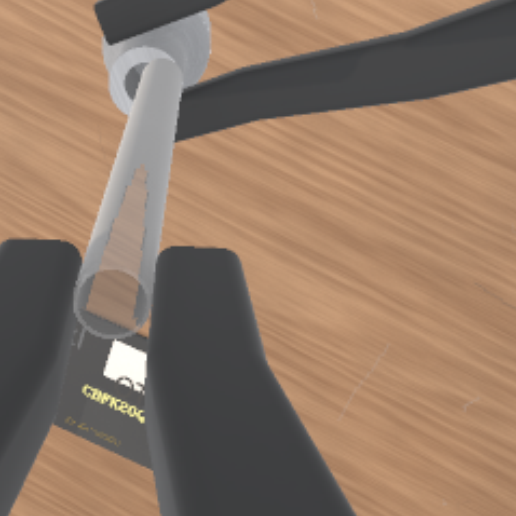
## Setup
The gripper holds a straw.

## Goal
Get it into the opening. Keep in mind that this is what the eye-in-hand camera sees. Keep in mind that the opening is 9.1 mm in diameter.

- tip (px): (162,78)
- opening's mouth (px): (145,83)
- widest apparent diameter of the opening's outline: 43 px
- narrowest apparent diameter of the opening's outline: 42 px
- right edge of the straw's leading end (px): (182,78)
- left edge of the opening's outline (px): (124,83)
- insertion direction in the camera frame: [-0.01, -0.29, 0.96]
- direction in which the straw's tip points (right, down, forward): [-0.01, -0.29, 0.96]

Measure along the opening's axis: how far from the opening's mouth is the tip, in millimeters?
Unclear from nearly end-on: about 0 to 24 mm. A look from the side would help.
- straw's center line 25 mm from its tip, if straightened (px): (157,102)
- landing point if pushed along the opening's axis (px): (163,73)

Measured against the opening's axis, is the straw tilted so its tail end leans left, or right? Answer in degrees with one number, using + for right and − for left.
0

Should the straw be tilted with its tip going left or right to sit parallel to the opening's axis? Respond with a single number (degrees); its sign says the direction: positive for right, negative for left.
0

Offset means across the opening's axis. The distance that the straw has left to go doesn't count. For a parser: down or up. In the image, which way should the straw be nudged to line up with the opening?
down
